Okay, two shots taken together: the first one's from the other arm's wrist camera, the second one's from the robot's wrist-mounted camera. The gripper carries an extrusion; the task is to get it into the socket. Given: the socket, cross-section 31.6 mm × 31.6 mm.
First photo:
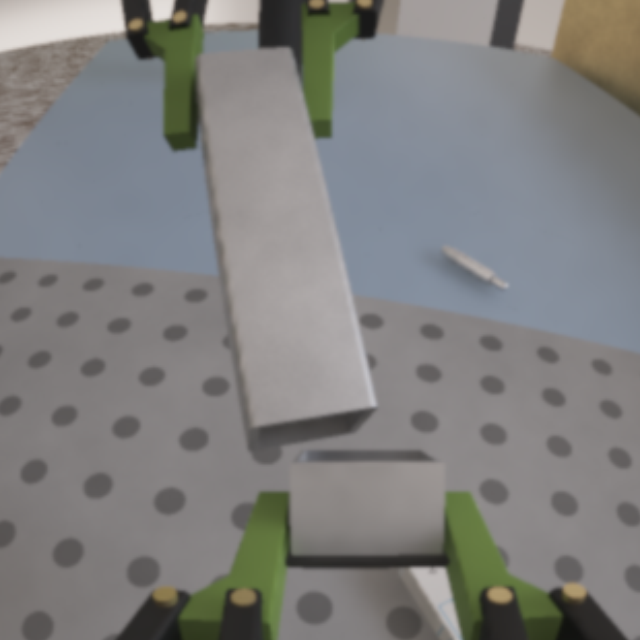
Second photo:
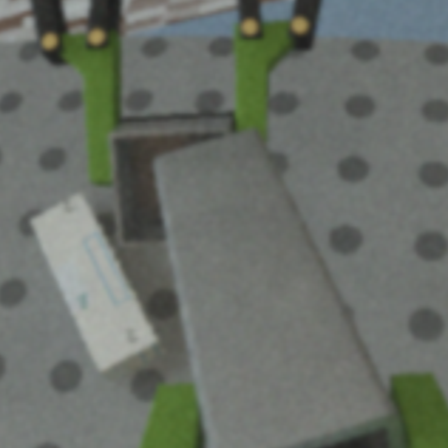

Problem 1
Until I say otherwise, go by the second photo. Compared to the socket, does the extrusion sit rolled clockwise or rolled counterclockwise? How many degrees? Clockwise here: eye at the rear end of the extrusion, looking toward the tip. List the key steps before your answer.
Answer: Across its tip, its midline runs from (167, 204) to (270, 173)
Matched to the socket, that would run from (165, 195) to (271, 183)
So it's rolled about 12° counterclockwise
Answer: counterclockwise, 12°

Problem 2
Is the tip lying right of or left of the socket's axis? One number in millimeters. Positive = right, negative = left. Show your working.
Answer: Tip at (218, 189), socket at (171, 188)
Gap along the axis ≈ 6.1 mm
Pushed straight in, it lands at (220, 184)
Its miss has a component of 48.8 px right
Scale that way ≈ 3.46 px/mm
Offset = 48.8 / 3.46 = 14.1 mm
Answer: 14.1

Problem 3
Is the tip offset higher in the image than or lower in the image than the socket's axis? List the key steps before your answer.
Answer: Tip at (218, 189), socket at (171, 188)
Gap along the axis ≈ 6.1 mm
Pushed straight in, it lands at (220, 184)
Its miss has a component of 4.3 px up in the image
Scale that way ≈ 3.38 px/mm
Offset = 4.3 / 3.38 = 1.3 mm
Answer: higher

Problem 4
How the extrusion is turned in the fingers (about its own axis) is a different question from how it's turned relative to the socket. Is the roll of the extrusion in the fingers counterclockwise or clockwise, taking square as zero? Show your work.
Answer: Across its tip, its midline runs from (167, 204) to (270, 173)
Square in the fingers, that would run from (165, 195) to (271, 182)
So it's rolled about 11° counterclockwise
Answer: counterclockwise

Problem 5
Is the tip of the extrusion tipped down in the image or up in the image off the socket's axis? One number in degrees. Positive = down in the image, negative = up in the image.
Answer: -13

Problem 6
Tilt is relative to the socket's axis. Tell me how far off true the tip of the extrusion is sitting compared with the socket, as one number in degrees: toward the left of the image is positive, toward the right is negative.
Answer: 12°

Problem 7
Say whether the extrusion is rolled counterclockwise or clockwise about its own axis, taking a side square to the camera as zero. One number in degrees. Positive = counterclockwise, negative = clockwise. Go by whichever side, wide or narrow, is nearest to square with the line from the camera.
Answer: -2

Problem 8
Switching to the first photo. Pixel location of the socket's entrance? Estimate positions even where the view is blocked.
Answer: (365, 455)

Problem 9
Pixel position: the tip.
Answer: (308, 430)

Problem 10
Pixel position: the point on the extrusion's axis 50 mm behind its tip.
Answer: (273, 253)

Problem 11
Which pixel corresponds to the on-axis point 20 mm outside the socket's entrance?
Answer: (365, 374)

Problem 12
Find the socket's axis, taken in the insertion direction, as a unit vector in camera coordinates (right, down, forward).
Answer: [0.00, 1.00, 0.08]

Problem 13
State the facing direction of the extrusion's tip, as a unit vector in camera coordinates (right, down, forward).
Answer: [0.20, 0.97, -0.14]

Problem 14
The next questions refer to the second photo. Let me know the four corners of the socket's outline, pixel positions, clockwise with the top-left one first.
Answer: (113, 138), (223, 132), (229, 239), (123, 243)

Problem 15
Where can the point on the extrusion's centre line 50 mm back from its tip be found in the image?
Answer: (249, 283)

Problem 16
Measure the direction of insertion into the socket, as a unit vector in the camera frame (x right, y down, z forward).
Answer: [0.02, -0.39, 0.92]

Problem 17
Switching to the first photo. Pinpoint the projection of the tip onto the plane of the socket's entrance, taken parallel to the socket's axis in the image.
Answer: (308, 455)

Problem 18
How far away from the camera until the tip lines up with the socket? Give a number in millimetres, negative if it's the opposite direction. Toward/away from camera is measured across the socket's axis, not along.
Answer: 0.5

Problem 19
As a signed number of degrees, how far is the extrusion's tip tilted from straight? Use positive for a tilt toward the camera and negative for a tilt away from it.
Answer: +13°

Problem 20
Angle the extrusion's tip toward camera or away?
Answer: away
